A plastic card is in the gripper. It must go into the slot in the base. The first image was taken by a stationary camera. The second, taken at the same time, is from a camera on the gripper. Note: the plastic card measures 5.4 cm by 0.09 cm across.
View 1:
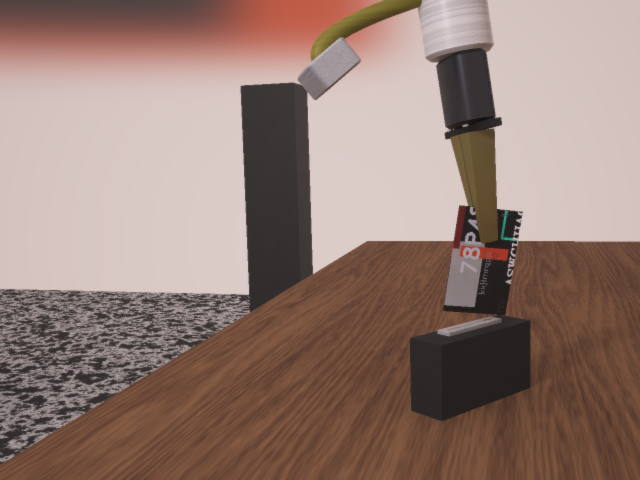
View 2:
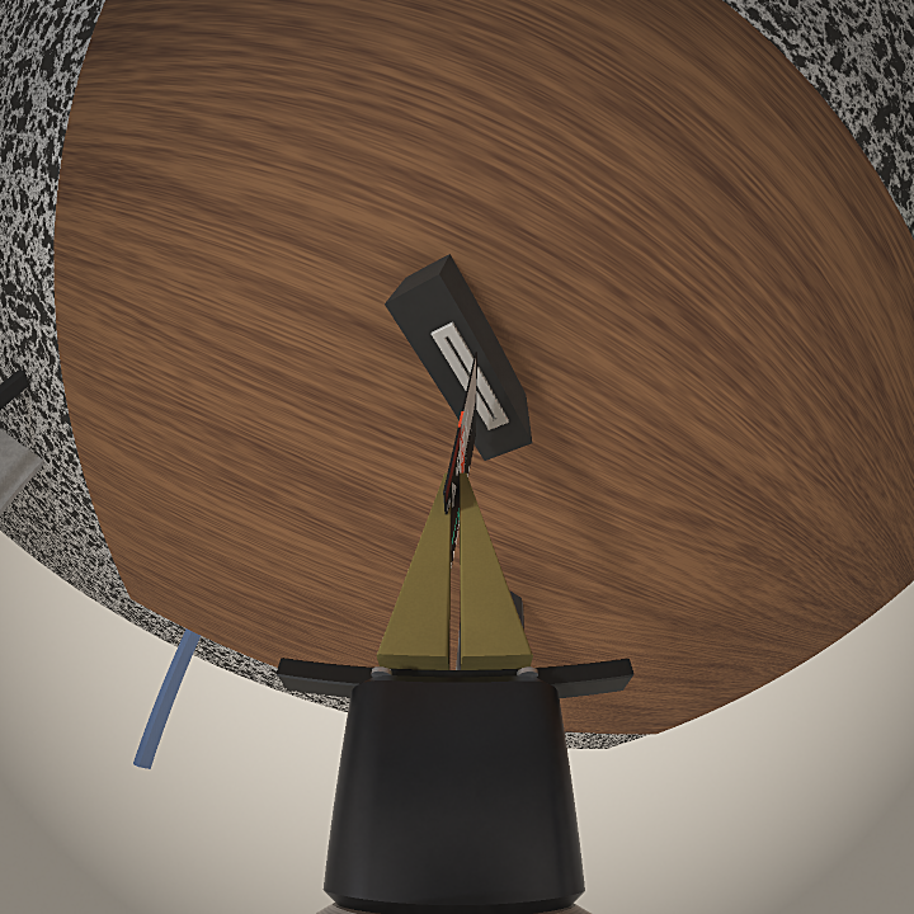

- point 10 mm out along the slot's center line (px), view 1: (470, 311)
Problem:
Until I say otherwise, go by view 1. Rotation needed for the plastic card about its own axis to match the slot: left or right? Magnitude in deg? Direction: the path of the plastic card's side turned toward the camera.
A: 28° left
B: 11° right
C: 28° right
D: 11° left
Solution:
C
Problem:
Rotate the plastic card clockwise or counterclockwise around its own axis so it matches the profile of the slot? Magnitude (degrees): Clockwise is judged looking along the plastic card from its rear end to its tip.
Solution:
counterclockwise, 28°
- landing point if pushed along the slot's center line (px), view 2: (476, 388)
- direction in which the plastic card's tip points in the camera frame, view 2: [0.15, -0.72, 0.68]
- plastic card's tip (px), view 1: (474, 313)
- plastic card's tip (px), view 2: (475, 395)
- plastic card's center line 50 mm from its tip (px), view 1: (484, 252)
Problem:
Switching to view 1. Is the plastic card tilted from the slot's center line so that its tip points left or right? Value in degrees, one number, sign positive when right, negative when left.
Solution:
-9
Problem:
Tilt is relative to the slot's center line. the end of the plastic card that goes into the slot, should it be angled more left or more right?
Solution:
right
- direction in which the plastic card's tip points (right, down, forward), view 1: [-0.12, 0.98, 0.17]
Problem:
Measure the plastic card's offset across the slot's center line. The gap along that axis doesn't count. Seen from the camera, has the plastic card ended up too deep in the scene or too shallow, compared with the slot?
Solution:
Too deep
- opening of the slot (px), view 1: (470, 324)
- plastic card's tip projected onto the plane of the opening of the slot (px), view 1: (474, 322)
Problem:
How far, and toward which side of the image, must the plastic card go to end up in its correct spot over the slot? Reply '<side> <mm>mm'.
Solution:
left 3.2mm
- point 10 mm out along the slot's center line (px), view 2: (471, 389)
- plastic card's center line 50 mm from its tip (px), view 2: (461, 466)
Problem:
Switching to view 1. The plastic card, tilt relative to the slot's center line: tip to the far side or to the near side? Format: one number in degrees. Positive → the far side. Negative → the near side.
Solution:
1
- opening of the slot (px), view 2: (472, 380)
